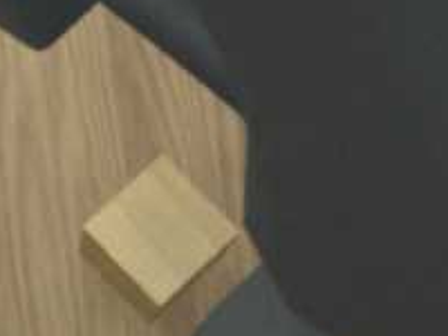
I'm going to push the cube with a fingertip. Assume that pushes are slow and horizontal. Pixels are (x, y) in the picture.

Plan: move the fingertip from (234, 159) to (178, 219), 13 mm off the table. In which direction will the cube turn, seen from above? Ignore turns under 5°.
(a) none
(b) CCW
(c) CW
a
